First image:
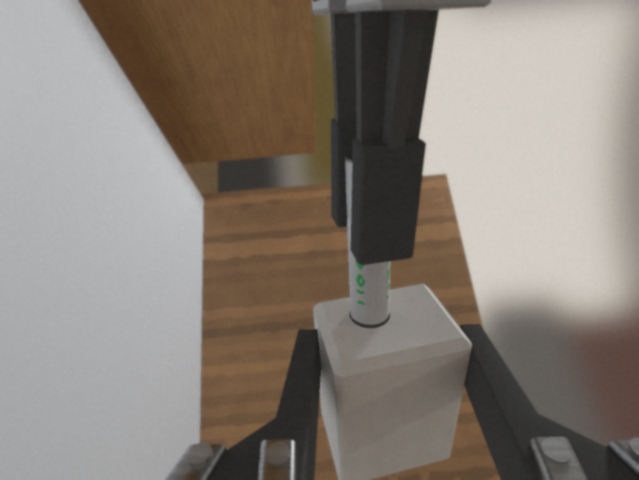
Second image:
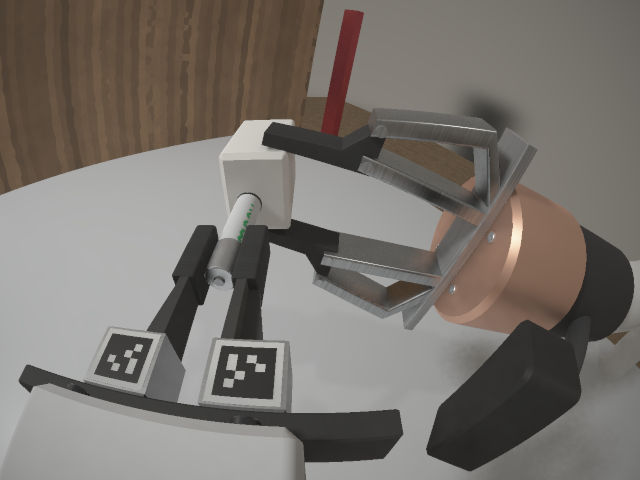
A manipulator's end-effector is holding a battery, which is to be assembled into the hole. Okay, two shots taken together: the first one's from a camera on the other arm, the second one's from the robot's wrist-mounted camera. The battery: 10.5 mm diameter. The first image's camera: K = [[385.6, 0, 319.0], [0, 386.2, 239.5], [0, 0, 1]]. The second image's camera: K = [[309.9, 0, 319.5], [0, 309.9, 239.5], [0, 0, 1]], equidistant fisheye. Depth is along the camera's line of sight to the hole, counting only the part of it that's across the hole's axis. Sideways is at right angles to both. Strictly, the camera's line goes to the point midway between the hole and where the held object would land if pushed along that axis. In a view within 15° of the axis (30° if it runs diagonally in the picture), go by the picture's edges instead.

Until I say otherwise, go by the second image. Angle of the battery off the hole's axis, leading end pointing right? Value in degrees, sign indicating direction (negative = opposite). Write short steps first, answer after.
Leading end at [248, 204]
30 mm back along its center line: [230, 250]
If it were straight, that would be at [234, 250]
The difference has a component of 3.4 px left
At about 2.92 px/mm, that's 3.4 / 2.92 = 1.2 mm
Its tail end leans asin(1.2 / 30) = 2° that way, so its leading end points right
=> 2
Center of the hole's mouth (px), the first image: [369, 314]
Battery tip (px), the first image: [369, 313]
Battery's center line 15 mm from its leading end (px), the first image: [369, 266]
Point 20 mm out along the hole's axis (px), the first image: [370, 252]
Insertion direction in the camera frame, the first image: [0.05, 0.86, 0.50]
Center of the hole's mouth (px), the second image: [248, 204]
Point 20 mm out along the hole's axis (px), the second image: [239, 232]
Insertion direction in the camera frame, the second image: [-0.02, -0.61, 0.79]
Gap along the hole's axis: 0.4 mm
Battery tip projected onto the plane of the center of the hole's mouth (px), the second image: [248, 204]
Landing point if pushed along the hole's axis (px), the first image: [369, 314]
